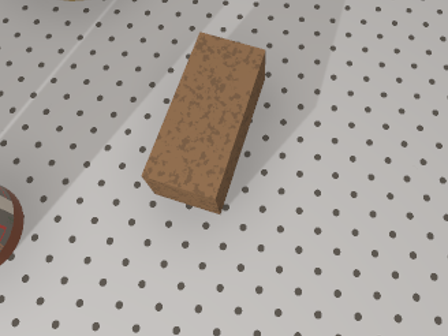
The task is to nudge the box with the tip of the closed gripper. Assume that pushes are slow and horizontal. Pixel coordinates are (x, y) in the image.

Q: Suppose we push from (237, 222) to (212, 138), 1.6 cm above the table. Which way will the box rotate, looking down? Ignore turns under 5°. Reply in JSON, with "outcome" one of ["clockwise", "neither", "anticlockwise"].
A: {"outcome": "clockwise"}
